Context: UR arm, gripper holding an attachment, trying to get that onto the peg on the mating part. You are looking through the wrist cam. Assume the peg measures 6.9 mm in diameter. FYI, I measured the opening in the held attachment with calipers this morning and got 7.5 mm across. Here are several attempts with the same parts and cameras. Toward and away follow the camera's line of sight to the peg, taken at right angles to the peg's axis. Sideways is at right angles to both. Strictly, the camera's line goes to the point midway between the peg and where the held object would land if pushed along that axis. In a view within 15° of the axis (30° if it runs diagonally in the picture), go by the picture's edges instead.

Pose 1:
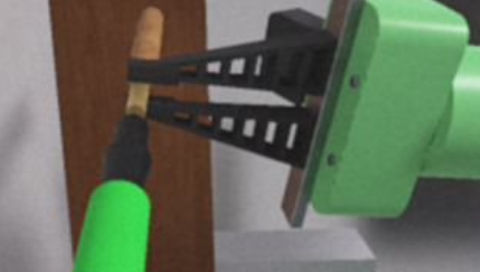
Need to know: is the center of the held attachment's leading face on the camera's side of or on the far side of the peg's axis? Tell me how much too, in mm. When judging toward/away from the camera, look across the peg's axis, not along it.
0.0 mm
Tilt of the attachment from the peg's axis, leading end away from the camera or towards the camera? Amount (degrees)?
0.0°
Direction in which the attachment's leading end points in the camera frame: [-0.04, -0.51, 0.86]

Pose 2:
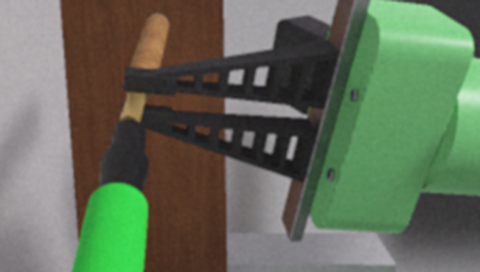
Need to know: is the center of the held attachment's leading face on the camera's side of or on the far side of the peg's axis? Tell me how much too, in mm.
0.6 mm to the camera's side
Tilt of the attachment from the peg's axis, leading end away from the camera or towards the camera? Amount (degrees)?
2.4° away
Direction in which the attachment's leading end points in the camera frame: [-0.05, -0.49, 0.87]

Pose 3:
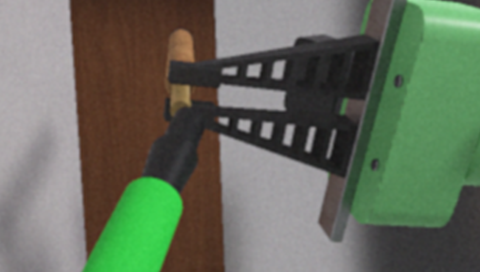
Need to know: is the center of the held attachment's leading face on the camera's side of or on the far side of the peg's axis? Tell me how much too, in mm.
0.3 mm to the far side
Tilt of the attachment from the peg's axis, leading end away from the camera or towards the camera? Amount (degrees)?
9.2° towards
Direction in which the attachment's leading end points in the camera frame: [0.19, -0.54, 0.82]

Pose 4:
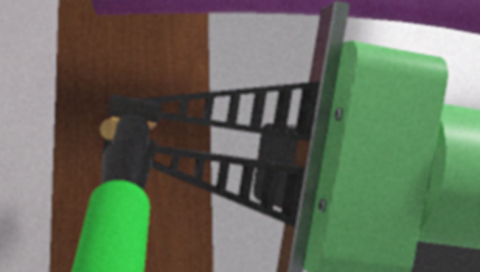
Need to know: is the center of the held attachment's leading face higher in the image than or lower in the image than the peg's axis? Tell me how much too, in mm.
0.4 mm higher
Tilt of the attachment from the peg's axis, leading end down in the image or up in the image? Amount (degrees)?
24.2° up
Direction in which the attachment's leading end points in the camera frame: [-0.04, -0.51, 0.86]

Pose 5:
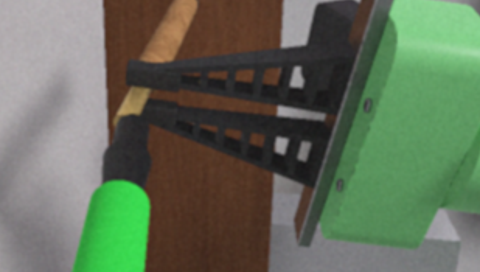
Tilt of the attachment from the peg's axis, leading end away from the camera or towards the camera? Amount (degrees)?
9.0° away
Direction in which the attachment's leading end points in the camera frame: [-0.04, -0.51, 0.86]
